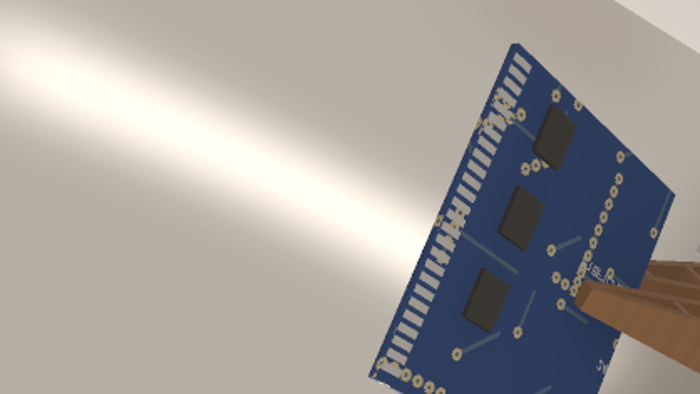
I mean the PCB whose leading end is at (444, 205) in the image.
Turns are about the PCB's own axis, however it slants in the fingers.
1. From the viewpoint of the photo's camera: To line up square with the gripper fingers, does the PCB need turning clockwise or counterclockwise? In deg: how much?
clockwise, 30°
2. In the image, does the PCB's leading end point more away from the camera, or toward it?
toward
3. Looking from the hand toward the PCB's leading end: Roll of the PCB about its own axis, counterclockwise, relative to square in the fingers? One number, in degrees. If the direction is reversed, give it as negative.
-30
